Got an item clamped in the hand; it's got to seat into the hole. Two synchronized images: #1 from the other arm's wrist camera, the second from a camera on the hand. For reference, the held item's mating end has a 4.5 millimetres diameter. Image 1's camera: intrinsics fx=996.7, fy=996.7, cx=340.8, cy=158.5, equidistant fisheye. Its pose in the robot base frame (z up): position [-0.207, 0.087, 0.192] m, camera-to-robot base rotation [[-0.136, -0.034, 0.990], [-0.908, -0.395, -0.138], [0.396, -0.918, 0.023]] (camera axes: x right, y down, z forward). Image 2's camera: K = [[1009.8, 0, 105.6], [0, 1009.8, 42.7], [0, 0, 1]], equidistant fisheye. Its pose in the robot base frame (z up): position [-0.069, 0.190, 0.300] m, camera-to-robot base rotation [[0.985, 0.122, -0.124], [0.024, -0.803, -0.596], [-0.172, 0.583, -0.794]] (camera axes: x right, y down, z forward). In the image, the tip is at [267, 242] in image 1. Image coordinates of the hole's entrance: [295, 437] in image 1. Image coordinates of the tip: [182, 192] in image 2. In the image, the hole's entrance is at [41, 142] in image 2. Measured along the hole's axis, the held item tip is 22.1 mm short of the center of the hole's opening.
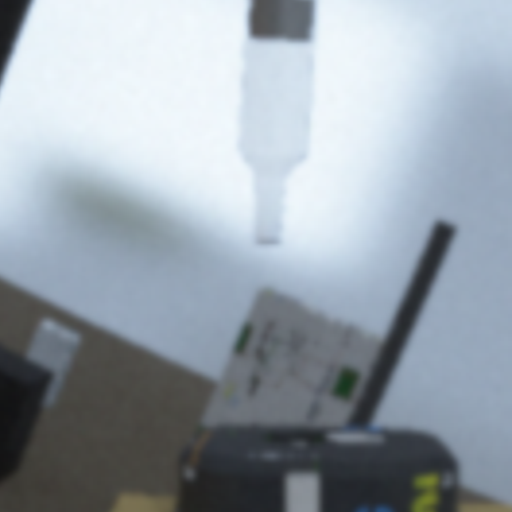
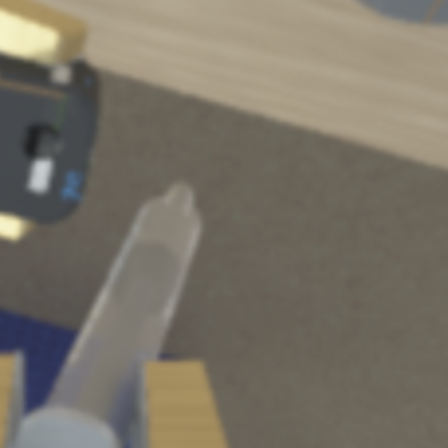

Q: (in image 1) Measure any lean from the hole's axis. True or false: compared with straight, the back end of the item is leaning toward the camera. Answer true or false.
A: true
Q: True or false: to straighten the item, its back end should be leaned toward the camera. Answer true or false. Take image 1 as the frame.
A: false
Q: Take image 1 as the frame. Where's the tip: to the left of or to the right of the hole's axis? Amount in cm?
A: Left, 0.40 cm
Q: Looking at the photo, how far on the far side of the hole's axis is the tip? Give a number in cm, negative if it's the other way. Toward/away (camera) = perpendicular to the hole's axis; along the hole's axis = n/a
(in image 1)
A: 2.46
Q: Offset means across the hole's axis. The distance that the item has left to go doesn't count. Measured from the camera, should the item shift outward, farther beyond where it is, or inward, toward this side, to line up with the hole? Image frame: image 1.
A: Inward
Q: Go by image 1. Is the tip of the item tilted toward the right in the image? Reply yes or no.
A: no
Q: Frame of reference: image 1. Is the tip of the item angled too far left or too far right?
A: Too far left
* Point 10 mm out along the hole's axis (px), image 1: [297, 348]
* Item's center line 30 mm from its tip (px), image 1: [281, 17]
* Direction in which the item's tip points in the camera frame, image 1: [-0.07, 0.99, 0.10]
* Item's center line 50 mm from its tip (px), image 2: [115, 355]
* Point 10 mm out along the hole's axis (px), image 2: [36, 162]
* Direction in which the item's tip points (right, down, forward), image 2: [0.23, -0.26, 0.94]
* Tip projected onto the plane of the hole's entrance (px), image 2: [175, 143]
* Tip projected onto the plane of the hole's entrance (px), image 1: [263, 405]
